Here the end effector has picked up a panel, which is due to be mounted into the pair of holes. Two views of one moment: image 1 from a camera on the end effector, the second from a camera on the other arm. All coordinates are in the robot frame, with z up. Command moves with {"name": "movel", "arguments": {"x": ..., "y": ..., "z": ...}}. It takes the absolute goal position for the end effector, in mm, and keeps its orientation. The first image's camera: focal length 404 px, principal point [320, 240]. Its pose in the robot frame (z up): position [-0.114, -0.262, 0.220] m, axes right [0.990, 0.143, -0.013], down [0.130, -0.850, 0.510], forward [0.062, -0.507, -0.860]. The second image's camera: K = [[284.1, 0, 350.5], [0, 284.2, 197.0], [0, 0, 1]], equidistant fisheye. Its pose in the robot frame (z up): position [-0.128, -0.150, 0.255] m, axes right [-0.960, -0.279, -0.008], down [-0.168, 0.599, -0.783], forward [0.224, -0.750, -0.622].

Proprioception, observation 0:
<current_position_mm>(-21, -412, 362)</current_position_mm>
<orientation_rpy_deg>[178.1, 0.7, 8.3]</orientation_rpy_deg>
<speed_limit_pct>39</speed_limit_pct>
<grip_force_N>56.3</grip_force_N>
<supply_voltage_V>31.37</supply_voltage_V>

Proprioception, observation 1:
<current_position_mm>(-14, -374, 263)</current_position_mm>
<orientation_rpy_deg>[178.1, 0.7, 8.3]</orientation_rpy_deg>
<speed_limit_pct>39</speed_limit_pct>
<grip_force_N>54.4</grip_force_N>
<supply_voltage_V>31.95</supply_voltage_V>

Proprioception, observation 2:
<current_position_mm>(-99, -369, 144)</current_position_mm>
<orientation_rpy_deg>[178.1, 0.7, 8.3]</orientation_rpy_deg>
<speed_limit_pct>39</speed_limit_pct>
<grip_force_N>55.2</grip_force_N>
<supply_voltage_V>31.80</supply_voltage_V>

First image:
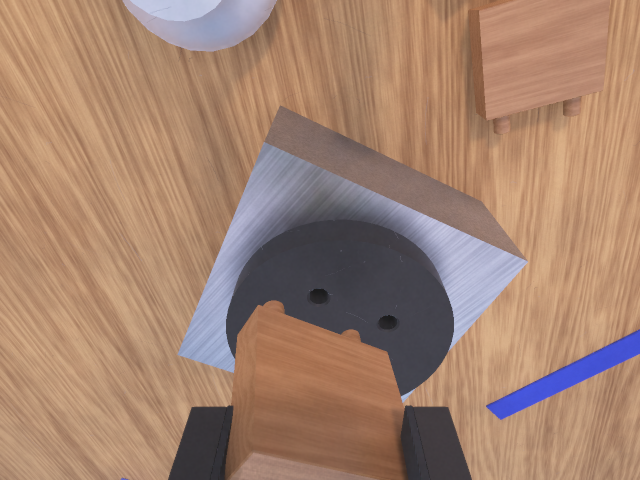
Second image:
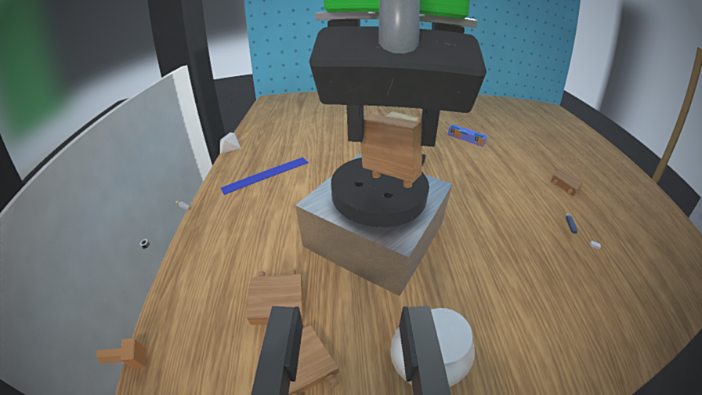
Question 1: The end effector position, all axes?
(-99, -369, 144)
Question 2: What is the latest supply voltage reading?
31.80 V
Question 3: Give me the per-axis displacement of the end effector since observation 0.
(-78, 43, -218)
